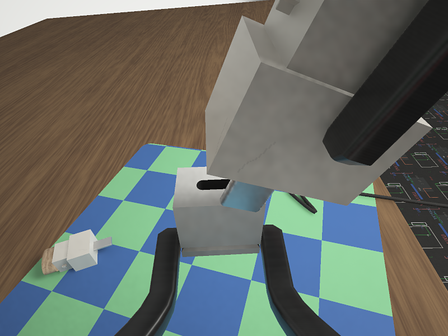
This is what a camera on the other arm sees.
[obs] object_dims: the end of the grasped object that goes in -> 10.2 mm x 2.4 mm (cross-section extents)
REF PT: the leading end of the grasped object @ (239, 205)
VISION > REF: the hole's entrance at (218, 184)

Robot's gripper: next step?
Tilt the grasped object's rear end 22 degrees left and 2 degrees away from the camera, pivoting on its tip. Move the grasped object 5 mm left and 9 mm away from the camera. Then push it straight in.

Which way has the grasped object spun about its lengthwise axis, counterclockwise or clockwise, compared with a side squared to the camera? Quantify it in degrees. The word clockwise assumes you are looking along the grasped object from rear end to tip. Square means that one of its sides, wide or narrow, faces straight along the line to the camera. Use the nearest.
counterclockwise, 32 degrees

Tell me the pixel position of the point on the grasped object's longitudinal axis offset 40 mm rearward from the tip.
(353, 35)

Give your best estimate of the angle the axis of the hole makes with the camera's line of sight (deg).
46 degrees

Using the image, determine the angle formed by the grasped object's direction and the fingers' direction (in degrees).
0 degrees

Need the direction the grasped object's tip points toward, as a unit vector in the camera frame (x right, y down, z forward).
[-0.37, 0.69, 0.63]

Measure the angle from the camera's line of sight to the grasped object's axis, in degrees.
46 degrees

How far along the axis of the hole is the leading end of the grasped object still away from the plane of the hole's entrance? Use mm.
2 mm

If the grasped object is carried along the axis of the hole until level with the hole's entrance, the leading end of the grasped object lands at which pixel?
(239, 210)

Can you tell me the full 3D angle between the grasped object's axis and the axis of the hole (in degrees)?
22 degrees
